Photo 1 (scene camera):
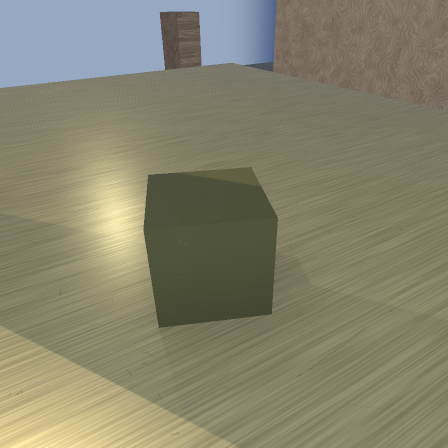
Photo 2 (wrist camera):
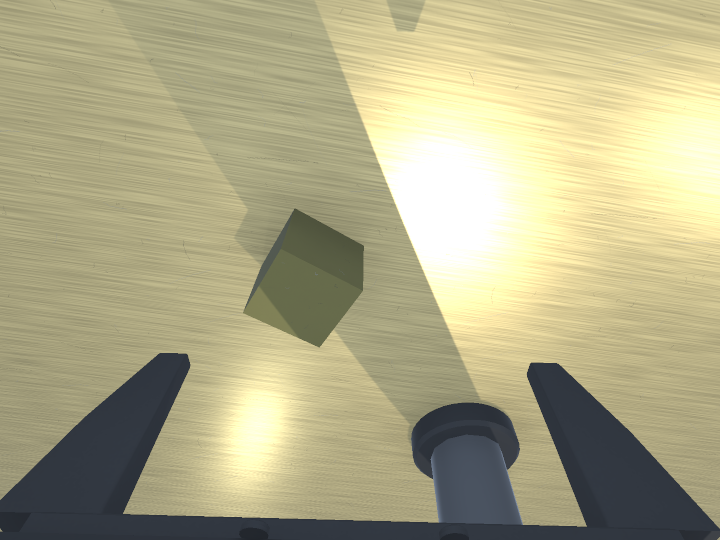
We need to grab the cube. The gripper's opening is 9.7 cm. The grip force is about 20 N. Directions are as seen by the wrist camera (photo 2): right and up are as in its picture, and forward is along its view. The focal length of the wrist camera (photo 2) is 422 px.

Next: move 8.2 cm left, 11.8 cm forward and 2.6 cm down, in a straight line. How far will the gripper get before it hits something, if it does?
All the way
